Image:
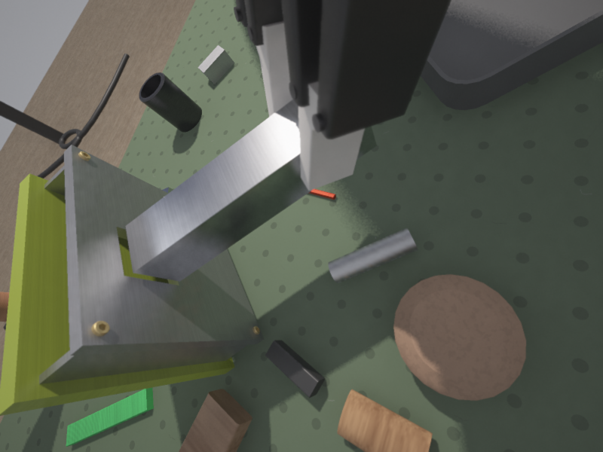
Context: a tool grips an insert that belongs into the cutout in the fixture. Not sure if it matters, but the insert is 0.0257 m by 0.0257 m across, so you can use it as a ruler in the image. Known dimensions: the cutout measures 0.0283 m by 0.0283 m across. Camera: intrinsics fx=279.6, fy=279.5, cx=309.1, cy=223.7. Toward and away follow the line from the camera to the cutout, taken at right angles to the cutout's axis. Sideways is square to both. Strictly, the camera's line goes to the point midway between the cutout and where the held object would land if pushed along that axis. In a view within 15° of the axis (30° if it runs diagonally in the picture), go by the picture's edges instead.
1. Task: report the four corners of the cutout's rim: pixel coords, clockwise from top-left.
(116, 226), (167, 242), (179, 285), (124, 275)
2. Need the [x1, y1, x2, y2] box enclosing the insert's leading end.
[125, 225, 179, 281]
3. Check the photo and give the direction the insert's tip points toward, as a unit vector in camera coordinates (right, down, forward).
[-0.82, 0.55, 0.15]
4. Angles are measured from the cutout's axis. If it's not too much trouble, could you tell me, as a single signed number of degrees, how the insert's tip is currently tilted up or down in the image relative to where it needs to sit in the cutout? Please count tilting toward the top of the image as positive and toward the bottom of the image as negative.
+4°
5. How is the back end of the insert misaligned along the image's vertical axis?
Tilted down
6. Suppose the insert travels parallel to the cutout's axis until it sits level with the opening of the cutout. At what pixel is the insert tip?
(150, 257)
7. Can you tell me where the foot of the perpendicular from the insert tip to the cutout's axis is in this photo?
(152, 254)
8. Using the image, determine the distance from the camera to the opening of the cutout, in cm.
15.7 cm
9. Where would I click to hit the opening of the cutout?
(148, 257)
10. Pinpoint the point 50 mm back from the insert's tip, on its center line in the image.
(234, 196)
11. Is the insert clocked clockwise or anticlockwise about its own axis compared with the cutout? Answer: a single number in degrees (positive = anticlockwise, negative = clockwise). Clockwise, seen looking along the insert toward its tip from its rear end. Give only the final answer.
2
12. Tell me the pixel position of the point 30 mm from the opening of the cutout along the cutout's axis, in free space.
(193, 219)
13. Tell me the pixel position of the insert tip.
(153, 254)
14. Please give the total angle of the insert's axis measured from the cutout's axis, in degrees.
4 degrees
